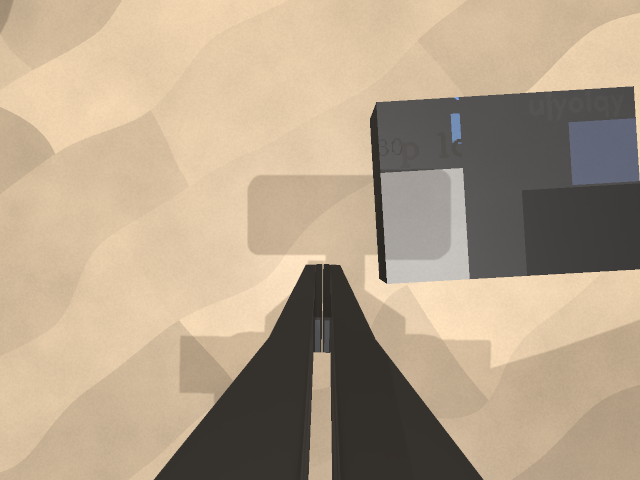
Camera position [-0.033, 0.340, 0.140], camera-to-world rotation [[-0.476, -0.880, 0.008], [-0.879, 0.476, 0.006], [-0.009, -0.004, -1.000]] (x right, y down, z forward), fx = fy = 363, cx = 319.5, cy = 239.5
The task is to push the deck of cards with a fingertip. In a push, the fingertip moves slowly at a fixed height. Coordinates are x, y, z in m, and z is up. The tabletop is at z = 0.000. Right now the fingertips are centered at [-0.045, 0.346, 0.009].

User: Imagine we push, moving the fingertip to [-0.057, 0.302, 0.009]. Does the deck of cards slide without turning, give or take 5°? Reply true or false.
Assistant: false

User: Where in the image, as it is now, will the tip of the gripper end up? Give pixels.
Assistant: [448, 250]

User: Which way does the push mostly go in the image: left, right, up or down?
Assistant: right
